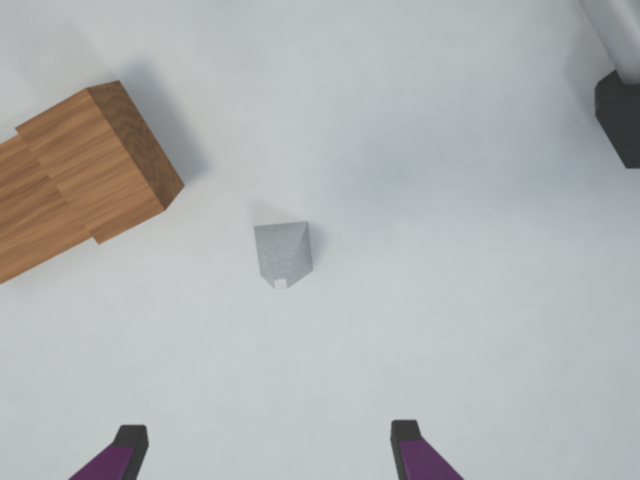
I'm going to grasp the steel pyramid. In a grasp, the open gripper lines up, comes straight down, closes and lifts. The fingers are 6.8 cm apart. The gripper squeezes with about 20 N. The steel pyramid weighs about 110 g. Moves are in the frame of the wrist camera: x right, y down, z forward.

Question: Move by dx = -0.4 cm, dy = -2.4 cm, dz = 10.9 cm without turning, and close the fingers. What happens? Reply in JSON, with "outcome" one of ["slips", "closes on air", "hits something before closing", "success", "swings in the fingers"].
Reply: {"outcome": "closes on air"}
